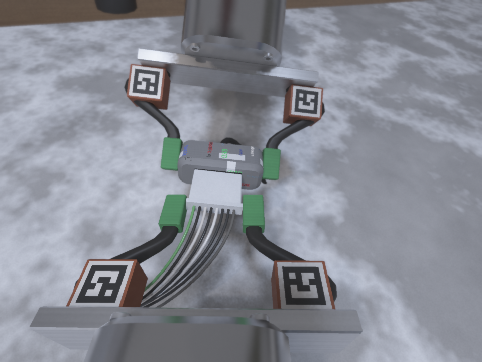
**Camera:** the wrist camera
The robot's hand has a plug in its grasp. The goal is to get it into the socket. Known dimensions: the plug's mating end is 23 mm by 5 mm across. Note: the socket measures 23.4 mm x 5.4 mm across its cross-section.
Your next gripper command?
It's lined up and straight, so push it straight in.
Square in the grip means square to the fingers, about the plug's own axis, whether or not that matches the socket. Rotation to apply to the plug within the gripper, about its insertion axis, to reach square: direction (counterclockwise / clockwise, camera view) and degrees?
counterclockwise, 8.6°
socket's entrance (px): (217, 174)
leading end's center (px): (217, 175)
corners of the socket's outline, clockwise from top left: (193, 168), (242, 173), (240, 180), (194, 176)
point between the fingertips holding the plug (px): (215, 199)
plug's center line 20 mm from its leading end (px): (214, 207)
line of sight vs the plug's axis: 44.3°
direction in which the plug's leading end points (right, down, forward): [0.01, -0.71, 0.70]
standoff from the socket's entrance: 0 mm
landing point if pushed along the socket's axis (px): (217, 175)
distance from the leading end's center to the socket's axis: 0 mm
